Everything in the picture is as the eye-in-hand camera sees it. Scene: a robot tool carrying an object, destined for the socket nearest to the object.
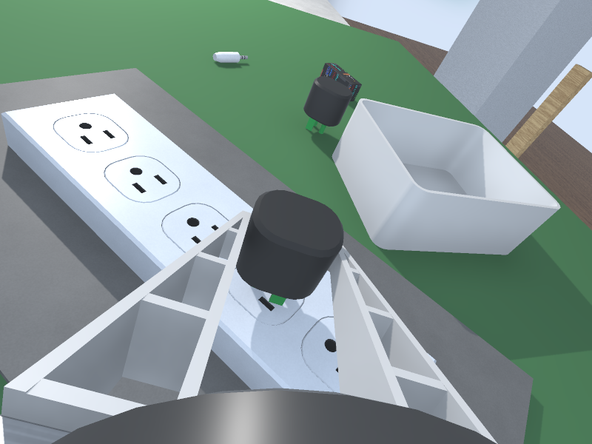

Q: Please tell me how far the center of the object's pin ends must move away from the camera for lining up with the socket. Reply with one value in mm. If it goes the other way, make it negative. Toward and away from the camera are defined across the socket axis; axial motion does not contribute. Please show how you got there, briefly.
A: Tip at (266, 288), socket at (267, 288)
Gap along the axis ≈ 0.2 mm
Pushed straight in, it lands at (266, 288)
Its miss has a component of 0.1 px towards the camera
Scale that way ≈ 1.77 px/mm
Offset = 0.1 / 1.77 = 0.1 mm
So: 0.1
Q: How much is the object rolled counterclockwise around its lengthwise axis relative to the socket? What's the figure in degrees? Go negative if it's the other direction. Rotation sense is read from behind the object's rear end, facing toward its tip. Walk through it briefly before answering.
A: Across its tip, its midline runs from (249, 282) to (284, 293)
Matched to the socket, that would run from (253, 276) to (280, 299)
So it's rolled about 30° counterclockwise
So: 30
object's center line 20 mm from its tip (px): (280, 260)
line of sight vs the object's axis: 38 degrees
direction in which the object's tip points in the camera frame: [-0.33, 0.68, 0.65]
